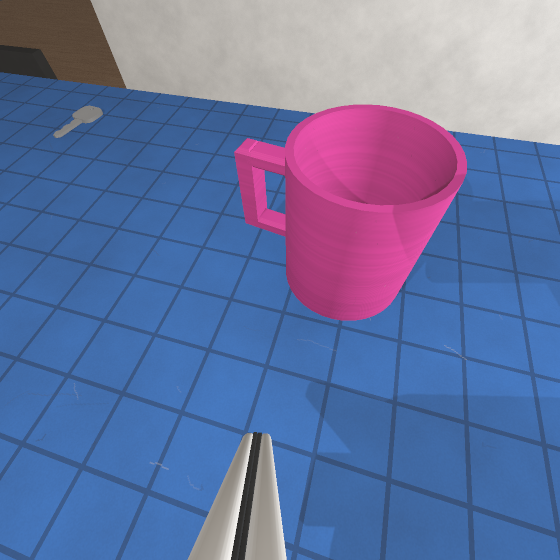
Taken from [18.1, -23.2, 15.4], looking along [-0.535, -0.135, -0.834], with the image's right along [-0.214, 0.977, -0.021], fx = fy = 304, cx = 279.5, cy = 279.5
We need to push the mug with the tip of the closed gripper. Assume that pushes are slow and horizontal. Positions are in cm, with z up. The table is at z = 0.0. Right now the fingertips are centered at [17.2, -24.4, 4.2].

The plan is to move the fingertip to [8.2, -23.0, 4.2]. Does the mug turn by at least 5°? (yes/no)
no

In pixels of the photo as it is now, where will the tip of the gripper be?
[332, 242]

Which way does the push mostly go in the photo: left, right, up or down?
up

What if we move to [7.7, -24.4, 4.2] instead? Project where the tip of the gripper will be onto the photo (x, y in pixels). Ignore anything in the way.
[305, 230]

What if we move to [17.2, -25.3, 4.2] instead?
[229, 432]

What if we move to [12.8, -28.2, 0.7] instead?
[212, 338]

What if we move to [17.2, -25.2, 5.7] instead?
[227, 427]

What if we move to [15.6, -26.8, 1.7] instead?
[217, 394]

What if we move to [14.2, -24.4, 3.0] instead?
[278, 364]
